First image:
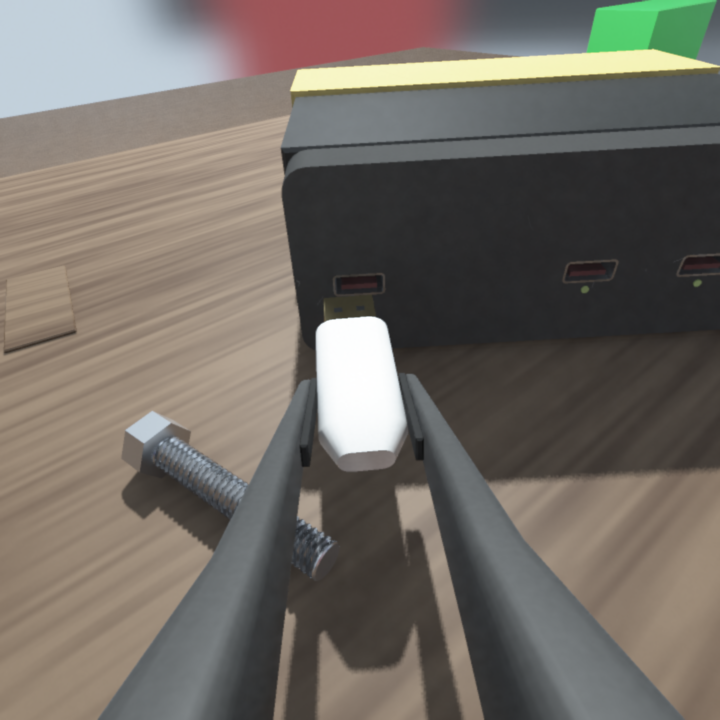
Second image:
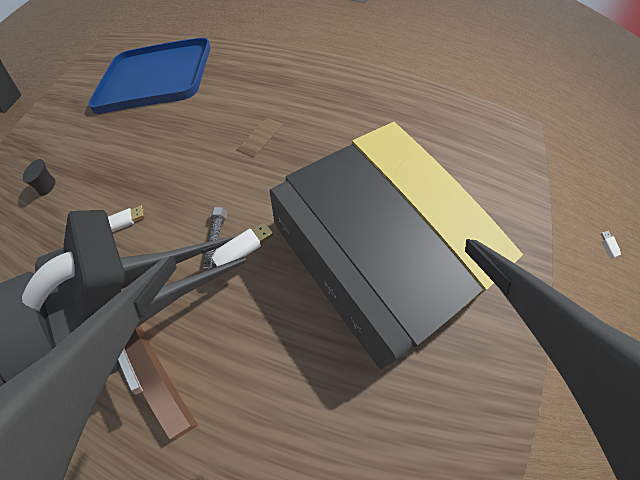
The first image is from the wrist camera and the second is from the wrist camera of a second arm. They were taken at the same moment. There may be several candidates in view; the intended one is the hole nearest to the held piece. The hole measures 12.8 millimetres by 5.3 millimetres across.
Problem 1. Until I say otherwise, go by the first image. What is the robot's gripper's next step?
Tilt the held piece's rear end 2° to the left, pivoting on its tip. Shift the held piece 3.1 mm to the right and 1.4 mm away from the viewer. Then push it straight in.

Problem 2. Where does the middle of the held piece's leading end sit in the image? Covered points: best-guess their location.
(348, 303)

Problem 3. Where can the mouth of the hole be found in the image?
(359, 284)

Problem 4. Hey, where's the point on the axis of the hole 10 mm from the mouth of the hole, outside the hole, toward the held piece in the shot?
(360, 305)

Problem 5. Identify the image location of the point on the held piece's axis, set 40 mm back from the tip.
(362, 425)

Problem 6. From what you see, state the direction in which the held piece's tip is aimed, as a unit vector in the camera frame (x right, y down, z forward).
[-0.08, -0.66, 0.75]

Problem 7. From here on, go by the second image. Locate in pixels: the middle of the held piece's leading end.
(269, 228)

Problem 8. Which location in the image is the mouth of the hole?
(283, 225)

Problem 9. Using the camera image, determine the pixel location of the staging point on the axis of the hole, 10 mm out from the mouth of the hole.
(272, 231)

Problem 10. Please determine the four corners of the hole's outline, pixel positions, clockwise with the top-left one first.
(279, 217), (287, 230), (288, 233), (279, 221)

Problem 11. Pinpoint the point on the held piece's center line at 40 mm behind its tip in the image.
(224, 257)

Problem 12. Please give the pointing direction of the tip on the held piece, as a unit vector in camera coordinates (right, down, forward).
[0.80, -0.53, 0.28]

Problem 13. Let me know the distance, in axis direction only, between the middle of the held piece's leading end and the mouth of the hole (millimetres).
10.9 mm

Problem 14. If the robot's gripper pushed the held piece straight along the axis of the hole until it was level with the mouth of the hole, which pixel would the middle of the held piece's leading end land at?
(281, 221)

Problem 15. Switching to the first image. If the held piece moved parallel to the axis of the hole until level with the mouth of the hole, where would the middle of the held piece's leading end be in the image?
(347, 281)

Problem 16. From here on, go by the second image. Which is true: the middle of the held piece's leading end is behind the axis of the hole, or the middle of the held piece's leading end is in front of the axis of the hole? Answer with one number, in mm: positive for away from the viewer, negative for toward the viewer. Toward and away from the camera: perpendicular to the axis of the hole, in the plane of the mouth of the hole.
0.3
